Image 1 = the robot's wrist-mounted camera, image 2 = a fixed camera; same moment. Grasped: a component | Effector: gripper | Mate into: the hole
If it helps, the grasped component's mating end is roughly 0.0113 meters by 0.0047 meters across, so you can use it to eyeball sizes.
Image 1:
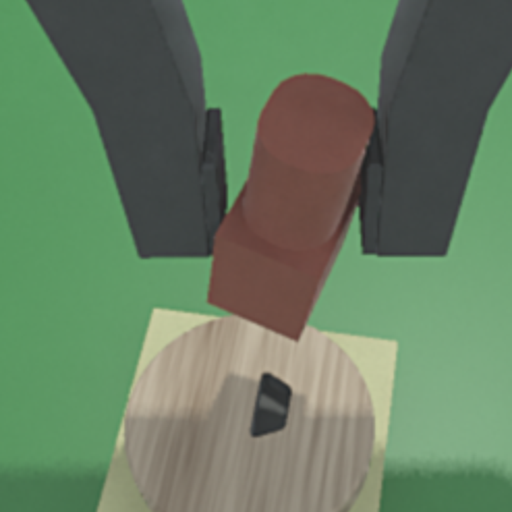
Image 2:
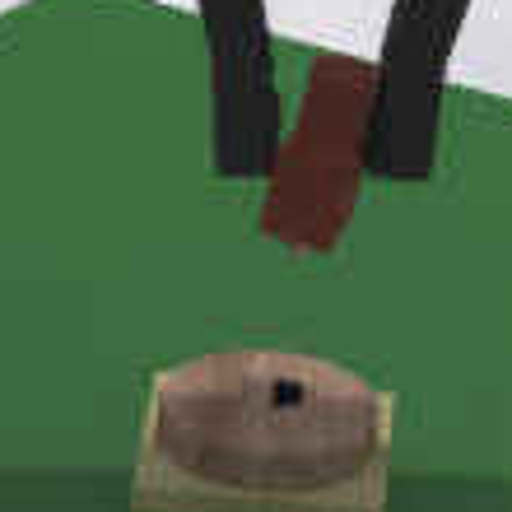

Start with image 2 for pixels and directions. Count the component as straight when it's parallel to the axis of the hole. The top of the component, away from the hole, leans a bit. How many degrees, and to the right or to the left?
9° to the right

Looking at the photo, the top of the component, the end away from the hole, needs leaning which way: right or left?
left

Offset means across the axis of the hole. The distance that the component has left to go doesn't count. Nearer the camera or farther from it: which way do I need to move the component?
Nearer the camera.

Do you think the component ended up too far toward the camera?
No

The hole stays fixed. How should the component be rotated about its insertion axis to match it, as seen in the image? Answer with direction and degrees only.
counterclockwise 13 degrees
